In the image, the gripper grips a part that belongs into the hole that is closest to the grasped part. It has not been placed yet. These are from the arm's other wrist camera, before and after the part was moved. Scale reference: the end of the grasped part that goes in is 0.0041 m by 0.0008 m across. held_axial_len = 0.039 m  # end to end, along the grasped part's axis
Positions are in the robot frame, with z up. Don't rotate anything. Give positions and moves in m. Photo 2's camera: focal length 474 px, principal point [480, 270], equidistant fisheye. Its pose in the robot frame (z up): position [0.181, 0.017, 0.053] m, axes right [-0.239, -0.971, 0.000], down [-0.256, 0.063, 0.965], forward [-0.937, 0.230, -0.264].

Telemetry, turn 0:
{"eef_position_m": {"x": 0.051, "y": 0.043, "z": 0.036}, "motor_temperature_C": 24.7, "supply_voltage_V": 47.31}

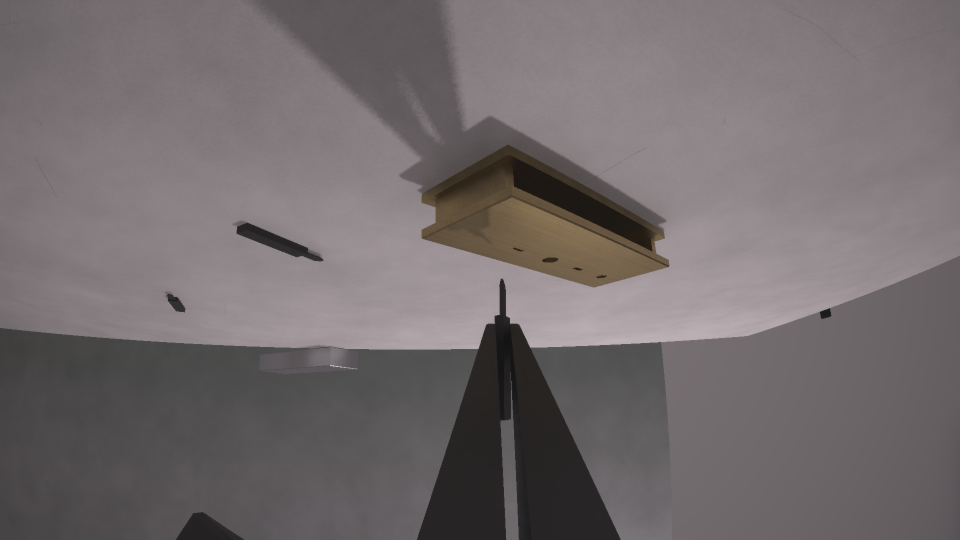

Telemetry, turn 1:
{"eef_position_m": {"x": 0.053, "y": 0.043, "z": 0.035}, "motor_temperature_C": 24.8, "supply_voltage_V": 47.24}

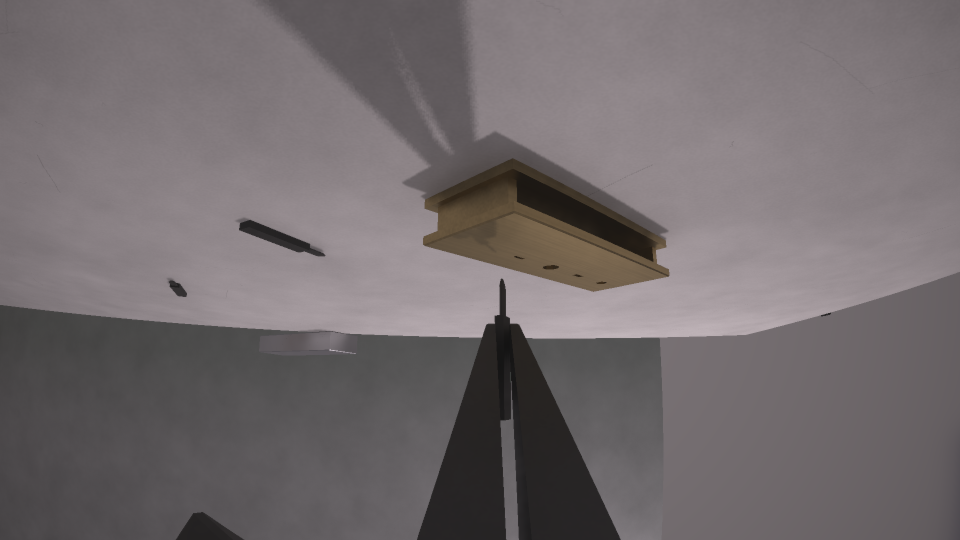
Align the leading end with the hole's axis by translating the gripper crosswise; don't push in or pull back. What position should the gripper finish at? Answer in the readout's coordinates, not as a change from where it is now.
{"x": 0.051, "y": 0.038, "z": 0.035}

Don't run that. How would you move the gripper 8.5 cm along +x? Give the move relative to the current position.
{"x": 0.085, "y": 0.000, "z": 0.000}

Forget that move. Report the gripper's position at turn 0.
{"x": 0.051, "y": 0.043, "z": 0.036}
